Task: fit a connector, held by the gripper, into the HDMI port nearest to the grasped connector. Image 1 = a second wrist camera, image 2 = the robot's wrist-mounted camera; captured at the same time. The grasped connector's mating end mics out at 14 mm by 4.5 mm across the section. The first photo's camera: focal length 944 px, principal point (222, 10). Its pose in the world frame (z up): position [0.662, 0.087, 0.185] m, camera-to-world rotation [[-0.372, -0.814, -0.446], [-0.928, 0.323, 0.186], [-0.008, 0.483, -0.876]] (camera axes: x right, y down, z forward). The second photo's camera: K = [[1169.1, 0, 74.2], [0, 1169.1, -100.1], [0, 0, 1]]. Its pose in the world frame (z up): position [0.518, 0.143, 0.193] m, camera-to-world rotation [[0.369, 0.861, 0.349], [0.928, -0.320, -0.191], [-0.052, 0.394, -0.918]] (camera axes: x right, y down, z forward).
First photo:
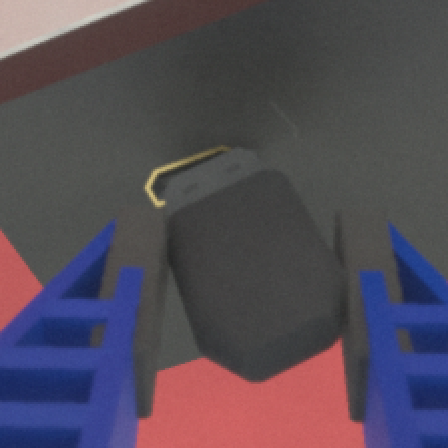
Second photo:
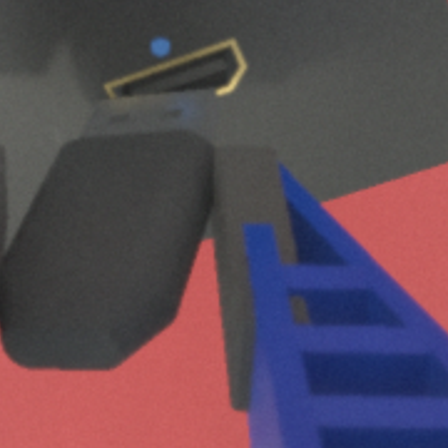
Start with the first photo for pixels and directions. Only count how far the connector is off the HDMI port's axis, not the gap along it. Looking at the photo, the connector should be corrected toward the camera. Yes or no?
No
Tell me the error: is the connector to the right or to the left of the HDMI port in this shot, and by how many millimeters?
To the right, 2 millimeters
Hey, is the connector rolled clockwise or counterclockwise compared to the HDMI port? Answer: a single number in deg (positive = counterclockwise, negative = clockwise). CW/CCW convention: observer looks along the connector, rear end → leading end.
-5
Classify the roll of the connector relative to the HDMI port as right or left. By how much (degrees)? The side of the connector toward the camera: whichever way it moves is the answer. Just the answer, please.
Right, 5°
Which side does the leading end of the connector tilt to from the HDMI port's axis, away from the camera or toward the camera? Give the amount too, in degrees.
Away, 6°
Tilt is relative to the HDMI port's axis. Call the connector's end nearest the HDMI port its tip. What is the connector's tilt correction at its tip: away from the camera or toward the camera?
The tip needs 6° toward the camera.
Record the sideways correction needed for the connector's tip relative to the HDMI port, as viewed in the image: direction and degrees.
Right, 15°
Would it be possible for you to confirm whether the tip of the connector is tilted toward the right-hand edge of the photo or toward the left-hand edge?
It is tilted toward the left-hand edge.
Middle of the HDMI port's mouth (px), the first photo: (196, 173)
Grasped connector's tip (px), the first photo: (209, 173)
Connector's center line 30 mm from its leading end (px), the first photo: (277, 322)
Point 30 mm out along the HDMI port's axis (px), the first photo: (188, 343)
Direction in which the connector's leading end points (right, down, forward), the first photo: [-0.26, -0.39, 0.88]
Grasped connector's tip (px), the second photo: (162, 109)
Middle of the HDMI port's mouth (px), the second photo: (178, 83)
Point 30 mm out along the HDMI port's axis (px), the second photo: (188, 267)
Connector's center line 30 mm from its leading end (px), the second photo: (75, 312)
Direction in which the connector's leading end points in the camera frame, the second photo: [0.32, -0.45, 0.83]
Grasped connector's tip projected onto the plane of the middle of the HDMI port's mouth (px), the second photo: (161, 97)
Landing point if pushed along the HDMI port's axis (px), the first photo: (209, 162)
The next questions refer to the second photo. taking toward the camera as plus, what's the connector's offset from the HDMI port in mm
-2 mm
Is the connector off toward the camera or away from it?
away
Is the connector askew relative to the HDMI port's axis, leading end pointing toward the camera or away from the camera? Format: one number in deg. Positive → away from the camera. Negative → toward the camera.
-4
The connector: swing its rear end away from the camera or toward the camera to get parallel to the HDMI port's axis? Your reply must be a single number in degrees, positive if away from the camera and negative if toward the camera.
-4
